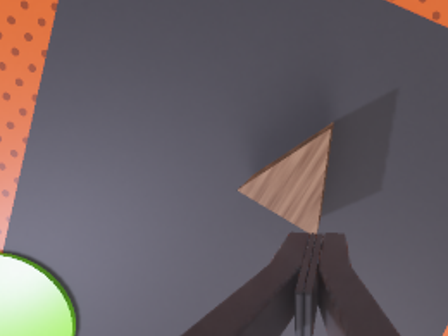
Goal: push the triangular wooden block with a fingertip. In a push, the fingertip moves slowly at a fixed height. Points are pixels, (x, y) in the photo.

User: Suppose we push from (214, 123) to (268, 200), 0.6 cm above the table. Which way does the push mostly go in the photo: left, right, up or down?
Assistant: down

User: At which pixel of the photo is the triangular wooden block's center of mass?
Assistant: (298, 178)

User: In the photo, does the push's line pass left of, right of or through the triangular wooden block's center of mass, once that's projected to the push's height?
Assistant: Left of it

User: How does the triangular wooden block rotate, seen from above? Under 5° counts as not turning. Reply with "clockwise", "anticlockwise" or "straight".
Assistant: anticlockwise
